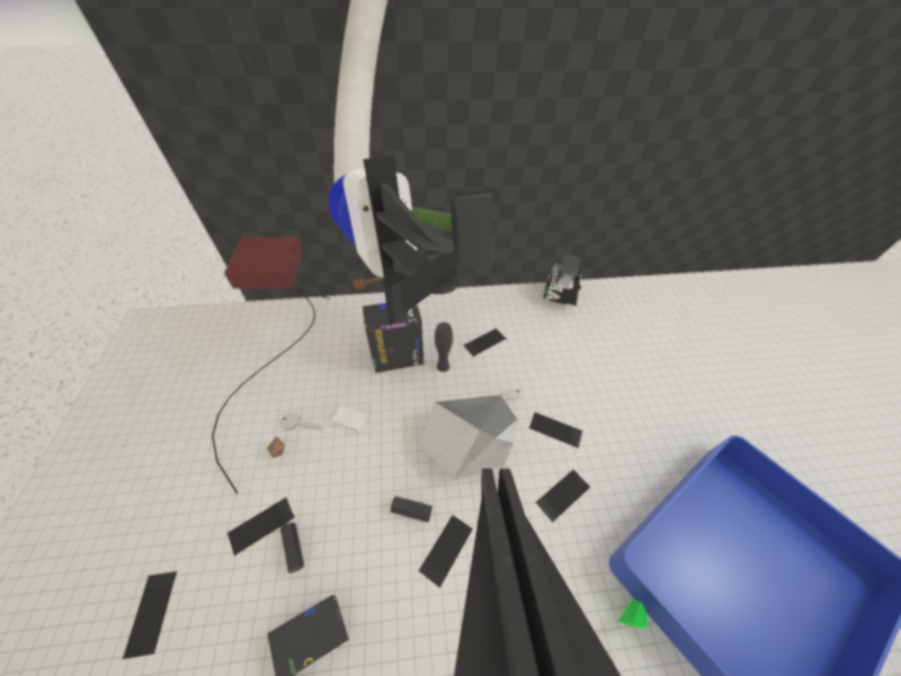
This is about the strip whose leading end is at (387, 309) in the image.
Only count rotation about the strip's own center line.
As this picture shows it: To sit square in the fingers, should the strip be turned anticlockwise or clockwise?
anticlockwise

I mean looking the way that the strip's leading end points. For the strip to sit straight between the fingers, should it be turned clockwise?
yes

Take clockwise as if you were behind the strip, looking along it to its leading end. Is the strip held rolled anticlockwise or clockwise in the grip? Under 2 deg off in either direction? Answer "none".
anticlockwise

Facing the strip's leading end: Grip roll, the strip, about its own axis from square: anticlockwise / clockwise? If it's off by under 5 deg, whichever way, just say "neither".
clockwise
